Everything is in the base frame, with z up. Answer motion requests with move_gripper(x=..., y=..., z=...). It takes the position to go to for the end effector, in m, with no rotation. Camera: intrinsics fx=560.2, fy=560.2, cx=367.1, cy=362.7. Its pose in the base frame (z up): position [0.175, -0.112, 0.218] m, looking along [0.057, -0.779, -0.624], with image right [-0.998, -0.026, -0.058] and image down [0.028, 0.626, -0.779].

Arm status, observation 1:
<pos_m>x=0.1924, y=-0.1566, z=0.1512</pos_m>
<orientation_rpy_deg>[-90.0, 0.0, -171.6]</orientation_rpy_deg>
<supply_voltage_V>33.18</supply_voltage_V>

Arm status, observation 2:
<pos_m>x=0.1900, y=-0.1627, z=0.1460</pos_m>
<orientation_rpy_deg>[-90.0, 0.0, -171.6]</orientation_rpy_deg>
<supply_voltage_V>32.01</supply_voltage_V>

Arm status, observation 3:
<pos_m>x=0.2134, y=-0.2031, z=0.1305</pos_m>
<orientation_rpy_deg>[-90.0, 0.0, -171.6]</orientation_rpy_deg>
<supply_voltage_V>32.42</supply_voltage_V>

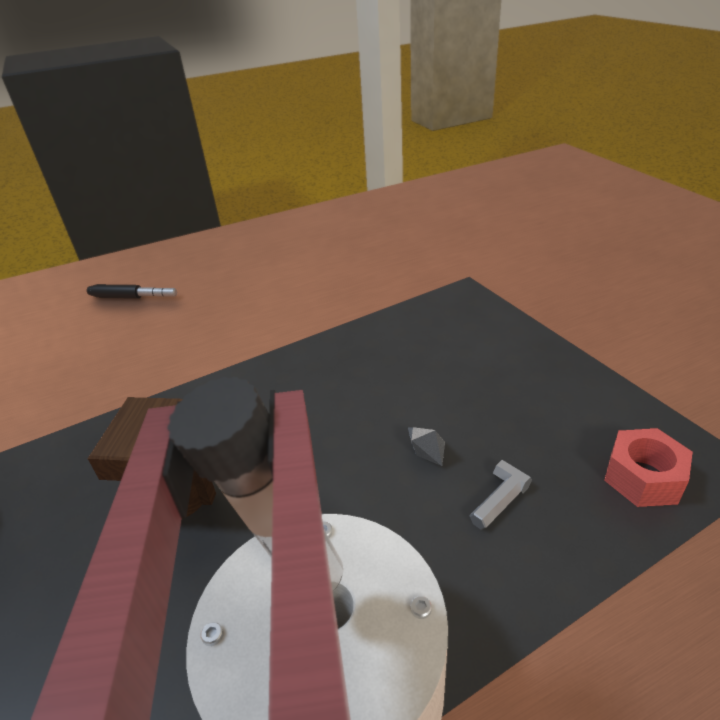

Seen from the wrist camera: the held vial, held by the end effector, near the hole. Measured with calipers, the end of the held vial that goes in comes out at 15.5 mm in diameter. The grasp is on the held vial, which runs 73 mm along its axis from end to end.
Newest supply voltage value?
32.42 V
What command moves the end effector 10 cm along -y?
move_gripper(x=0.2134, y=-0.3031, z=0.1305)
